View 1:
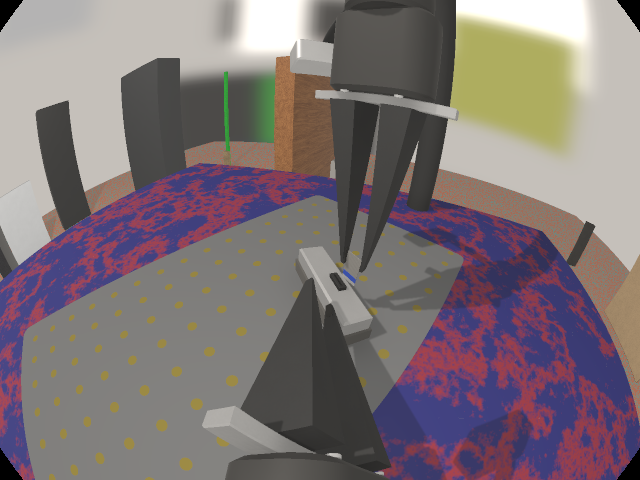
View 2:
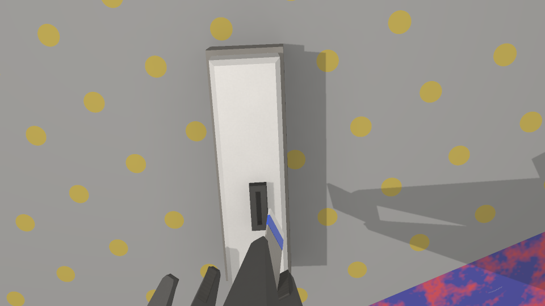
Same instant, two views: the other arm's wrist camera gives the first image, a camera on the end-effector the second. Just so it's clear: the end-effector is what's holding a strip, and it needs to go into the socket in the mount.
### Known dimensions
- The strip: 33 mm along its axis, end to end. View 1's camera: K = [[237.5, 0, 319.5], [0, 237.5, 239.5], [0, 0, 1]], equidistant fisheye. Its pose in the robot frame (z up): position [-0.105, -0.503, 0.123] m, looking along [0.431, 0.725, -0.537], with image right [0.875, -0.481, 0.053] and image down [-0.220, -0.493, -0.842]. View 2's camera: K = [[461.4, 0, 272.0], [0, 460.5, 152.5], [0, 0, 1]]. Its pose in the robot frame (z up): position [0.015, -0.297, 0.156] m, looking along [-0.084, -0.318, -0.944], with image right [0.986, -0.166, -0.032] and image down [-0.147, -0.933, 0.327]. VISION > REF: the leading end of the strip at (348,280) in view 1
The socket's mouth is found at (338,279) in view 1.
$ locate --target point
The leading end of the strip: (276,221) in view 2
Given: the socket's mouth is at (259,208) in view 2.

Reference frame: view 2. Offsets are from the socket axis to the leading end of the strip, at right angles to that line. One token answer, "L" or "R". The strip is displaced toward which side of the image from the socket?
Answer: R

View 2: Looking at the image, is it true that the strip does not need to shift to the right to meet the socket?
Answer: Yes

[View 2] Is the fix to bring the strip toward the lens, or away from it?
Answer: Toward the lens, 6 mm.

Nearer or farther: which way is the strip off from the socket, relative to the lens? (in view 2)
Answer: Farther

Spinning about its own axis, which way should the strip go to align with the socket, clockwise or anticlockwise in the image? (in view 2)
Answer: It should go clockwise.

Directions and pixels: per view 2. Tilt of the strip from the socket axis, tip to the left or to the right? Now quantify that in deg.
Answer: 9° right

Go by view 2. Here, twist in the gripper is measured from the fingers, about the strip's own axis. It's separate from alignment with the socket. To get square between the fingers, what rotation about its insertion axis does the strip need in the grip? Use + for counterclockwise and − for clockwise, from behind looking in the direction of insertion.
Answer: 10°

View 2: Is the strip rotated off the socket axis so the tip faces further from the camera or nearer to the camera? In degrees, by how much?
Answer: 12° nearer

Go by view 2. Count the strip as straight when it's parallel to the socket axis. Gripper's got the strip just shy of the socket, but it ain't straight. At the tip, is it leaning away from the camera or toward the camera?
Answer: Toward
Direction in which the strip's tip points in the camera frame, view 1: [-0.07, 0.70, 0.71]
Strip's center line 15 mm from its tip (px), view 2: (273,246)
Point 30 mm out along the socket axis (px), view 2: (261,246)
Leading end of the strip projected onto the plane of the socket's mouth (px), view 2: (276,219)
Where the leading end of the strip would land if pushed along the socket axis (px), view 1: (347,282)

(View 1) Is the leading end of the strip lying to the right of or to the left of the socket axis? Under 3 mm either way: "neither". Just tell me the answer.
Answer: Right

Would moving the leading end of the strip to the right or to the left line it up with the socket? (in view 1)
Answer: Left
